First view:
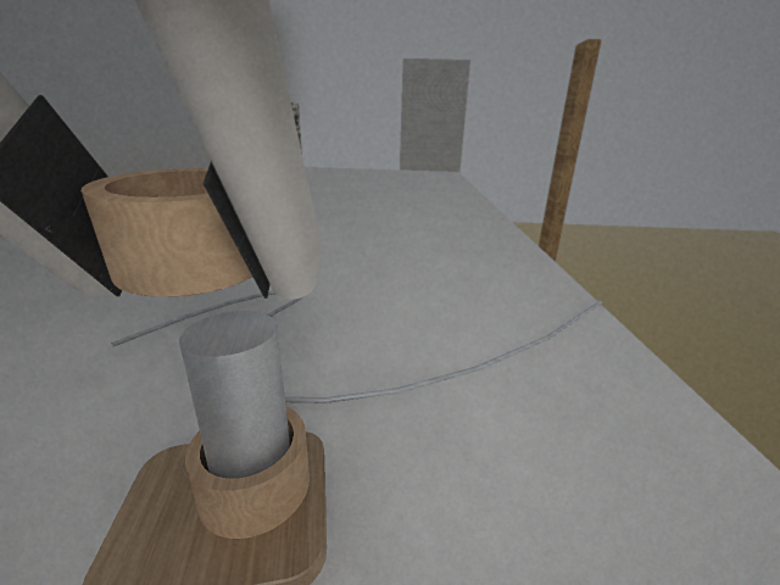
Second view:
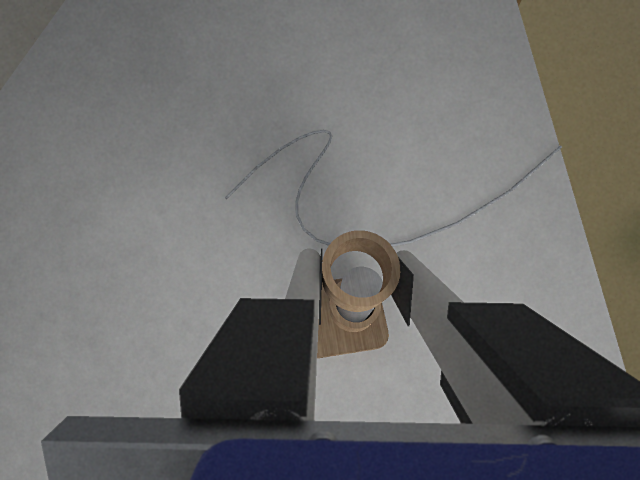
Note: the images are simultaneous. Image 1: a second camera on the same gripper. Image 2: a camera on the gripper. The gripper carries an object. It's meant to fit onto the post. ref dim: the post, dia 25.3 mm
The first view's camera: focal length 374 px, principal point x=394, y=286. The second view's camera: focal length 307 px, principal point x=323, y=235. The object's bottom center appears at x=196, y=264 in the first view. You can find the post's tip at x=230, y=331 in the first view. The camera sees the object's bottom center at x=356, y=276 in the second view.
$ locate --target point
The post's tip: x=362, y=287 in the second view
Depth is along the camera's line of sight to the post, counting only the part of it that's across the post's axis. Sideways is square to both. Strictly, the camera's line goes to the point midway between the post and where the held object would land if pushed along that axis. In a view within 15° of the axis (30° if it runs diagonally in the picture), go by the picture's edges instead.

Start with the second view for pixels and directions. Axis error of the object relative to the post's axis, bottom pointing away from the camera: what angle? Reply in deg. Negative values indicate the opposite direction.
3

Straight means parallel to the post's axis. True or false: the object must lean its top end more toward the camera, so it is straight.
False

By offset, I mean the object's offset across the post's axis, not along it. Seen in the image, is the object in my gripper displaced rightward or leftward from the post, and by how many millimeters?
Leftward, 5 mm

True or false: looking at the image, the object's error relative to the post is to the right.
False

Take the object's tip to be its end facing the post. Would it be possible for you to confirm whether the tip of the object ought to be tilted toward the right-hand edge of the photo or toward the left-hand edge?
It ought to be tilted toward the right-hand edge.

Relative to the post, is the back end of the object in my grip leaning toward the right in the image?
Yes

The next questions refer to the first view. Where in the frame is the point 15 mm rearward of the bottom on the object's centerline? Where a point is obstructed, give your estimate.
x=184, y=207

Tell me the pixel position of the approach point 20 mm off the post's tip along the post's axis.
x=218, y=264

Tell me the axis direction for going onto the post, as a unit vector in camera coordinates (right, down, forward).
[-0.03, 0.92, 0.39]

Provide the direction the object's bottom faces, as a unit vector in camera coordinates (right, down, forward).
[-0.04, 0.89, 0.46]

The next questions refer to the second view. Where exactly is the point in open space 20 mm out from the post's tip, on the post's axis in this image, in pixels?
x=367, y=277

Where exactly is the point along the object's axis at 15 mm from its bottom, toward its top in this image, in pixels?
x=359, y=269

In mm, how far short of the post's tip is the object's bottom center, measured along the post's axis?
20 mm

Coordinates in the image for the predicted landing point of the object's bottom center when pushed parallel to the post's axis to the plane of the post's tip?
x=352, y=286

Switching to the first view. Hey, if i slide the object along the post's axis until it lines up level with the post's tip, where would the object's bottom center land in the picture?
x=209, y=330
